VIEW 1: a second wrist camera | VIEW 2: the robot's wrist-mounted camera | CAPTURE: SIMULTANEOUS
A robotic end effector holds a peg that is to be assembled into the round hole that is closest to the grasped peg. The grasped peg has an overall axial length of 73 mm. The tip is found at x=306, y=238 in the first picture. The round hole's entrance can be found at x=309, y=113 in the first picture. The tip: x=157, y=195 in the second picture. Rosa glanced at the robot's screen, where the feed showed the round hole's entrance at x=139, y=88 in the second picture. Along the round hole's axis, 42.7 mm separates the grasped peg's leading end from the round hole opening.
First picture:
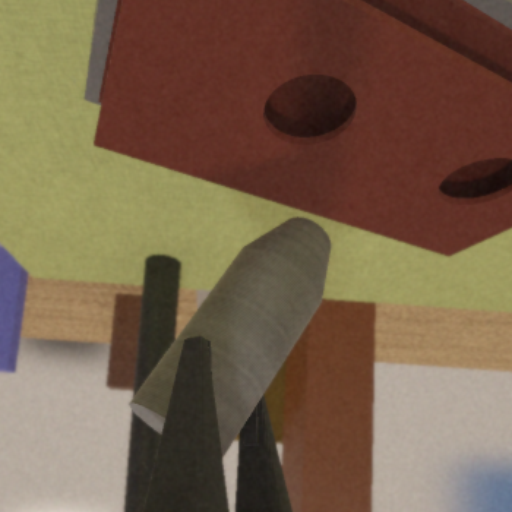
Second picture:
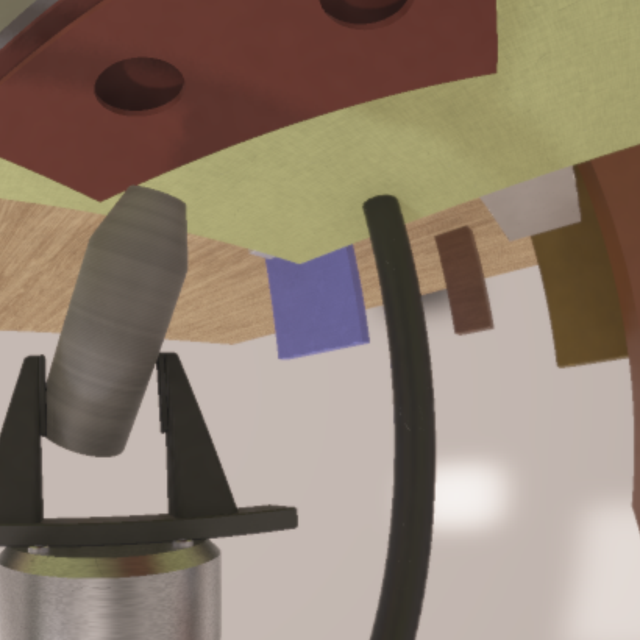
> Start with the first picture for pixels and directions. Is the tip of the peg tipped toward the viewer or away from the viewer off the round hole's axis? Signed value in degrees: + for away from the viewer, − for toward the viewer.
14.9

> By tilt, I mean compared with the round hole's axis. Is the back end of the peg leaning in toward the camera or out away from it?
toward

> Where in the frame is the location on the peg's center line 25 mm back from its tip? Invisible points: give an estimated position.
x=265, y=299

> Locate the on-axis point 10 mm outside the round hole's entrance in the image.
x=308, y=141

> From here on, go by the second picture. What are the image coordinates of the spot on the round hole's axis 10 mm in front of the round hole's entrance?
x=143, y=110

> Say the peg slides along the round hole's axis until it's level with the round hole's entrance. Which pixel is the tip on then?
x=142, y=87

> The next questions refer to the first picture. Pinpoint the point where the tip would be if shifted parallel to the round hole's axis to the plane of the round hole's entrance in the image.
x=311, y=114

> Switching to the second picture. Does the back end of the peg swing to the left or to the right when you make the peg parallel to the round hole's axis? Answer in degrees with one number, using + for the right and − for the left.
23.6

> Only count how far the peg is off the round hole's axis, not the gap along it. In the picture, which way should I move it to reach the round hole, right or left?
left

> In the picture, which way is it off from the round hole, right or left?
right
